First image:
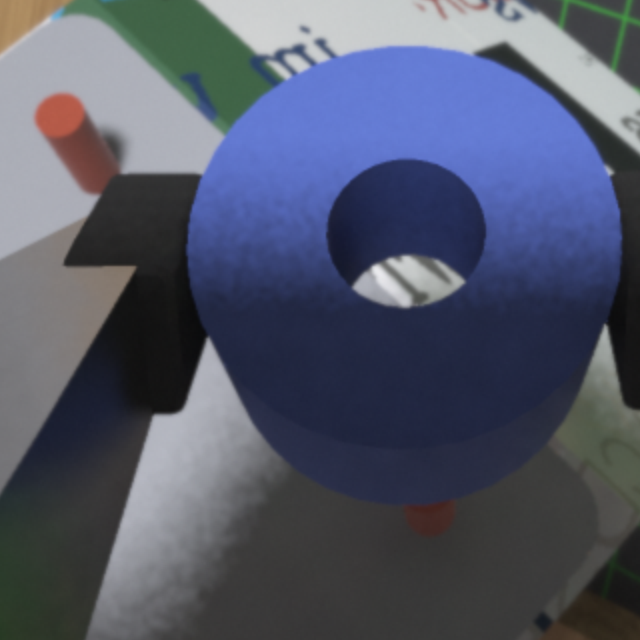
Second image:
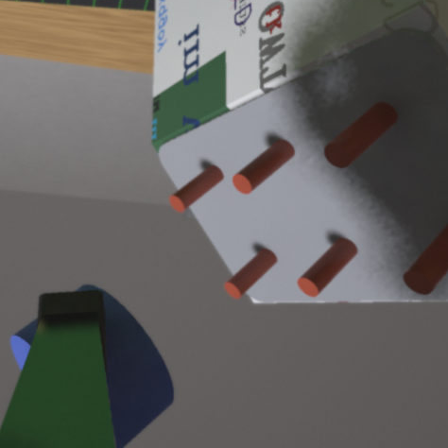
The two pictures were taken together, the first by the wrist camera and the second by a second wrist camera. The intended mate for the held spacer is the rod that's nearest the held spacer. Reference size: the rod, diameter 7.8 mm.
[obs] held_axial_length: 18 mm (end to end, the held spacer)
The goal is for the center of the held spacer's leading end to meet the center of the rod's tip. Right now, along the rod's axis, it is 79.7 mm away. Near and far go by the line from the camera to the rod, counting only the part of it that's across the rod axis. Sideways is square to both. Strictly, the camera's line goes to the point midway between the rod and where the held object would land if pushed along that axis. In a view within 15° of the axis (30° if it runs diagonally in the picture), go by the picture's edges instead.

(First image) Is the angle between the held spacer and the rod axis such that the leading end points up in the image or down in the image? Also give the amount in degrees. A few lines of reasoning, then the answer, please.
Leading end at (410, 318)
10 mm back along its center line: (408, 273)
If it were straight, that would be at (405, 278)
The difference has a component of 5.2 px up in the image
At about 13.03 px/mm, that's 5.2 / 13.03 = 0.4 mm
Its back end leans asin(0.4 / 10) = 2° that way, so its leading end points down in the image
=> 2° down
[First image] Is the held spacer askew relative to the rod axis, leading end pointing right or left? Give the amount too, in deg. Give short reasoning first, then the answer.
Leading end at (410, 318)
10 mm back along its center line: (408, 273)
If it were straight, that would be at (405, 278)
The difference has a component of 2.2 px right
At about 13.61 px/mm, that's 2.2 / 13.61 = 0.2 mm
Its back end leans asin(0.2 / 10) = 1° that way, so its leading end points left
=> 1° left
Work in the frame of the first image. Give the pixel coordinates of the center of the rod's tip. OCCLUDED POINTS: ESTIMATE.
(427, 484)
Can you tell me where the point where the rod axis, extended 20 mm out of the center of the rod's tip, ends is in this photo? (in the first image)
(423, 456)
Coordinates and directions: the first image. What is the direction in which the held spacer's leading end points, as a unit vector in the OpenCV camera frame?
[-0.03, 0.48, 0.88]
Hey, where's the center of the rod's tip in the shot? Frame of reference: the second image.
(337, 155)
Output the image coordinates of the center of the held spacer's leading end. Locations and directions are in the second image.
(123, 344)
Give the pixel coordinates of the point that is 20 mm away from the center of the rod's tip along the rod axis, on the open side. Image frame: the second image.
(293, 194)
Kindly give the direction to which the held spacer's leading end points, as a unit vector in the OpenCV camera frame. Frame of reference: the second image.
[0.77, -0.47, 0.43]
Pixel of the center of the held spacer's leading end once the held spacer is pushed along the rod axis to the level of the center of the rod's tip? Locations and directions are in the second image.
(338, 155)
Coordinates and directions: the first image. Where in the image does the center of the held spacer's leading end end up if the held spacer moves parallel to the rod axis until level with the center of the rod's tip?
(428, 485)
